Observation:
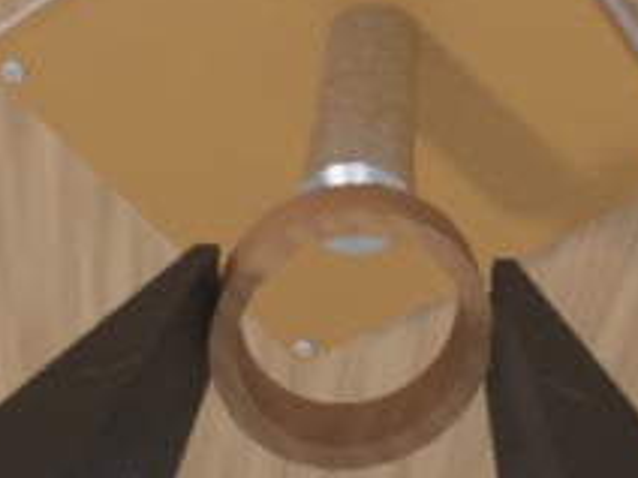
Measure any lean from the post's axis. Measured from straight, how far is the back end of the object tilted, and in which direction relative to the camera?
17°, toward the camera
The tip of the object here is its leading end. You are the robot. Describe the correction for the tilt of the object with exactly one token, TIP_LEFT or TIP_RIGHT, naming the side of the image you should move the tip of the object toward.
TIP_RIGHT
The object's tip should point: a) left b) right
b
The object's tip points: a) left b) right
a
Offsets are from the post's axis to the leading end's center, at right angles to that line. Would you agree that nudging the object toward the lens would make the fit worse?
Yes
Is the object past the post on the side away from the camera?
No
